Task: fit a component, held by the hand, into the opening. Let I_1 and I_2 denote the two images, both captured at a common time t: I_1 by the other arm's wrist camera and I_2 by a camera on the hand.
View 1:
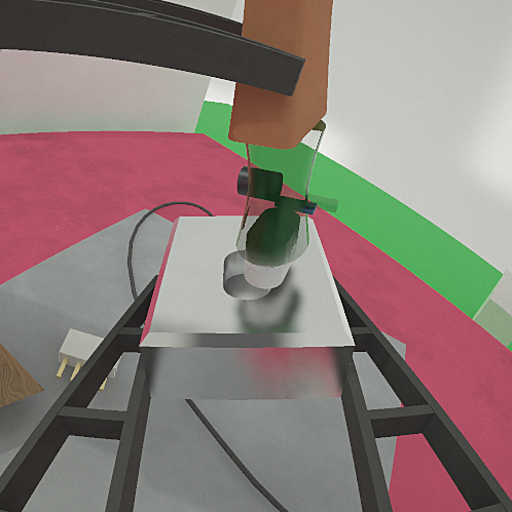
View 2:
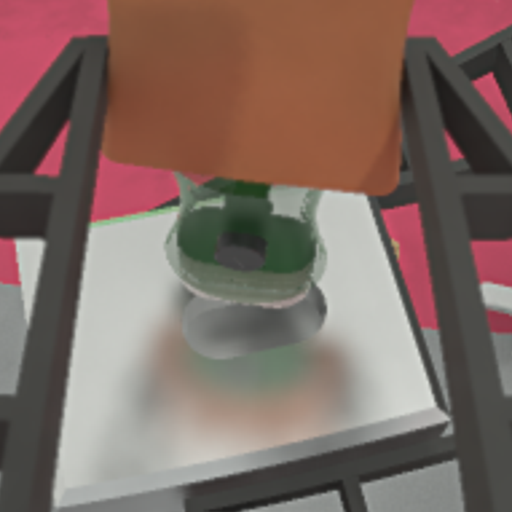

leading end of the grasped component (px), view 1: (270, 266)
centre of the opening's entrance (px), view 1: (246, 272)
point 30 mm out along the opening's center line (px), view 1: (248, 126)
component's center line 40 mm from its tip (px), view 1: (290, 62)
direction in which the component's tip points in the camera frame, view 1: [-0.04, 0.80, 0.59]
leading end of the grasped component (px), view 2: (244, 276)
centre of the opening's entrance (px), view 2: (254, 315)
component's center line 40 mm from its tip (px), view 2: (255, 75)
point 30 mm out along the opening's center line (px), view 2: (258, 198)
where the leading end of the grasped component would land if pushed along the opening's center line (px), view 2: (244, 281)
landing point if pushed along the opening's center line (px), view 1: (270, 272)
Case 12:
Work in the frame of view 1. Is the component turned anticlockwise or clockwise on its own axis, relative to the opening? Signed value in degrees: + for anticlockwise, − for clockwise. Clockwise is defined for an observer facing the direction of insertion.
-21.3
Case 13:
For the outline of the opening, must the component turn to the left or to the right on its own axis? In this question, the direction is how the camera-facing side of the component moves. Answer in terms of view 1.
right
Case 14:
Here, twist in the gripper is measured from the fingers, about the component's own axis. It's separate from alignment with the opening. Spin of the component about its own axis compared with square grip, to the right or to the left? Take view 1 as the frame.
left
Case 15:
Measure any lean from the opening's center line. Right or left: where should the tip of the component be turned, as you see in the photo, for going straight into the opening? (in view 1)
right
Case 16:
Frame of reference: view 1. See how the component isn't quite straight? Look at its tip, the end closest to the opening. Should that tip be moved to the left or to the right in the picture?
Right
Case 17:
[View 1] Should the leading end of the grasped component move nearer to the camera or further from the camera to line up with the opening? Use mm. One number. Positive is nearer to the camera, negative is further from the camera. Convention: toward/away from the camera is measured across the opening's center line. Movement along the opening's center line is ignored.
0
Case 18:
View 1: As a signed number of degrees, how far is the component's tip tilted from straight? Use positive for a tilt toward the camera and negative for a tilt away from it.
-1.7°
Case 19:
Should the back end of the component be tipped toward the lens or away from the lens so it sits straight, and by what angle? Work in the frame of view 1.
Away from the lens, 1.7°
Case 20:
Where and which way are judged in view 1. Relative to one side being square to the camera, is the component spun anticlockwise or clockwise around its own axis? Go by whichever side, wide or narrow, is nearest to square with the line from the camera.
clockwise
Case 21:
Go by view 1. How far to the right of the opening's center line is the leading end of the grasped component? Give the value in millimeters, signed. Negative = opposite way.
5
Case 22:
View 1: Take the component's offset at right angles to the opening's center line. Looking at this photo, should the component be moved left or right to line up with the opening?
It should be moved left.
